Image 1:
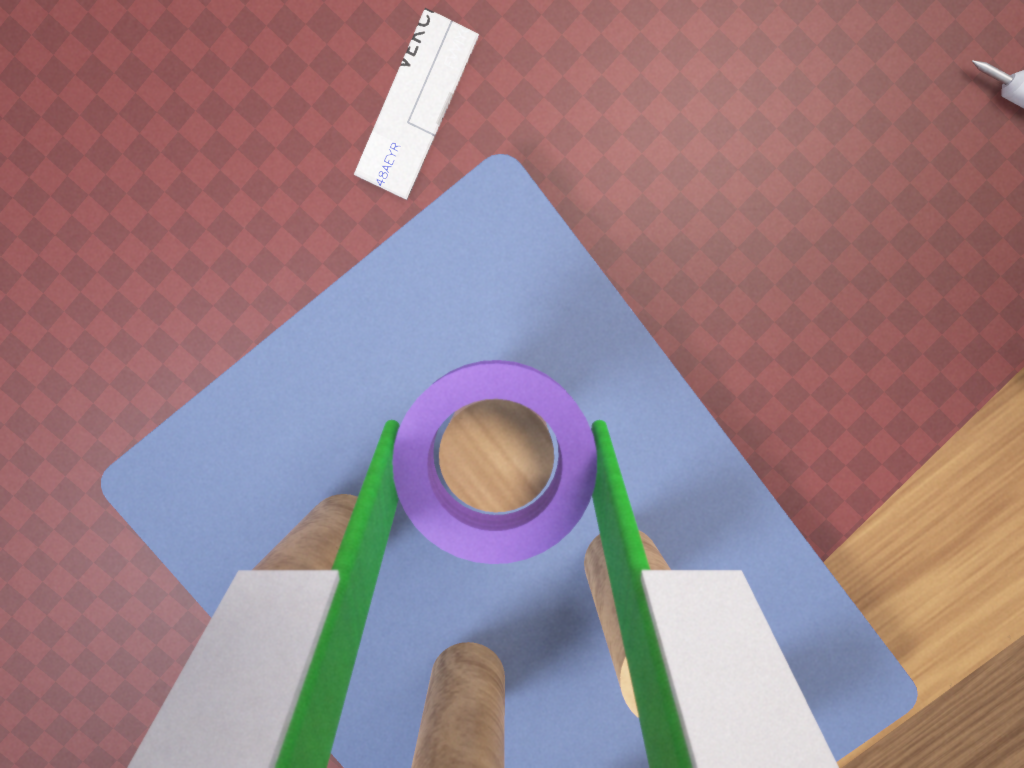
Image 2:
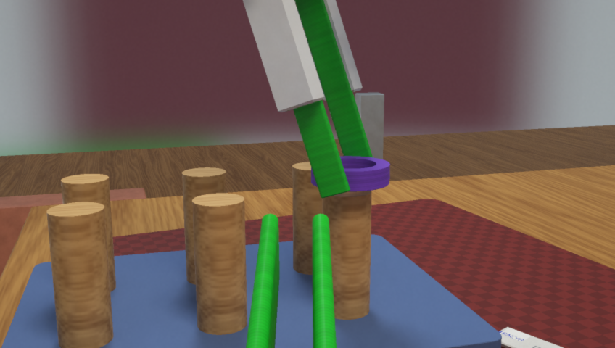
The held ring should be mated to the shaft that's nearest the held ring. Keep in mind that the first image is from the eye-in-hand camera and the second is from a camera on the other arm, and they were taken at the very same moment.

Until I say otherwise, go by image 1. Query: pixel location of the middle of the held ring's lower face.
(495, 454)

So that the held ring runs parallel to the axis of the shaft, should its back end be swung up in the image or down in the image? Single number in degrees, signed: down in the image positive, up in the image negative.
0

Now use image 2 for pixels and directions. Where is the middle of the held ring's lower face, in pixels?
(350, 182)

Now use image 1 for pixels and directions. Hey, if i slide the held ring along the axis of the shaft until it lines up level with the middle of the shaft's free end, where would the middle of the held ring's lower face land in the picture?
(496, 449)

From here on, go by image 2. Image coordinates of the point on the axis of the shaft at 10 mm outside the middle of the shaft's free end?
(347, 170)

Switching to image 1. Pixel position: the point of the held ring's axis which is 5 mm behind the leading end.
(495, 460)

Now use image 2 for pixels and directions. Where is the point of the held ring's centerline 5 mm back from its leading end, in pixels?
(350, 172)

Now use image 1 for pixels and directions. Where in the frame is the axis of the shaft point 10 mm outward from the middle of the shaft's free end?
(495, 468)

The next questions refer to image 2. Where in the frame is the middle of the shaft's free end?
(347, 190)

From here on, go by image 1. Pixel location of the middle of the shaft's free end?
(496, 456)

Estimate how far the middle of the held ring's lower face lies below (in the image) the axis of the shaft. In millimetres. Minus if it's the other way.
-1.5

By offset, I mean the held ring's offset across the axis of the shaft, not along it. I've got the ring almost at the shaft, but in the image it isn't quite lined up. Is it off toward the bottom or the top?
top

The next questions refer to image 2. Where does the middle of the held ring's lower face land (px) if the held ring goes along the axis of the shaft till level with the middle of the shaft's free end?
(350, 191)
